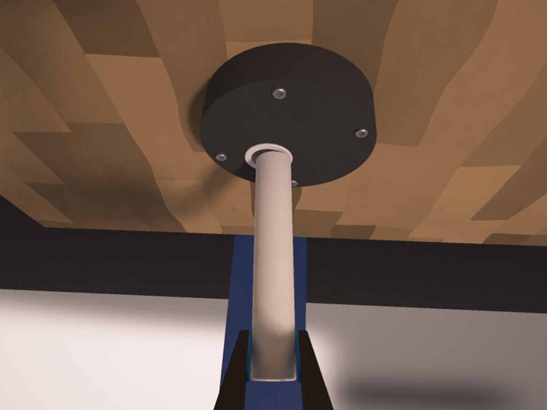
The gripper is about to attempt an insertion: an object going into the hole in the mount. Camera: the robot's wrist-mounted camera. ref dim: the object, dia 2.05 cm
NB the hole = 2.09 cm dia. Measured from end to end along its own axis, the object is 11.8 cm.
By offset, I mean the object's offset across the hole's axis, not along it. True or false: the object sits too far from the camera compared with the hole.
False

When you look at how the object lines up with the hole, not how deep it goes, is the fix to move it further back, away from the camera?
Yes

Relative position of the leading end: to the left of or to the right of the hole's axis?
right

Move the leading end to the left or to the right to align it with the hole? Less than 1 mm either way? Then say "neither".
left

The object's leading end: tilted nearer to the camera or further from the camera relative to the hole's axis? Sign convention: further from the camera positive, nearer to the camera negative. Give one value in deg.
0

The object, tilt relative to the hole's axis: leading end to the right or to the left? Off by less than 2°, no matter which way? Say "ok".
left

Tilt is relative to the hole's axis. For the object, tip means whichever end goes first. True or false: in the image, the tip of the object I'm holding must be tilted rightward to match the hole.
True
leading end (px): (273, 161)
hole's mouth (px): (268, 159)
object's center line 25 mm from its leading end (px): (273, 198)
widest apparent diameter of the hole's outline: 35 px
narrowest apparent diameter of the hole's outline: 19 px
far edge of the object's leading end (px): (272, 170)
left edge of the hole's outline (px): (251, 158)
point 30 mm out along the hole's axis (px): (265, 203)
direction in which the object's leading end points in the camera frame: [0.00, -0.89, 0.46]
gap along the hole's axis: 0.0027 m
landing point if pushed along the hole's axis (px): (273, 157)
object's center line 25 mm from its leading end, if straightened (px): (271, 198)
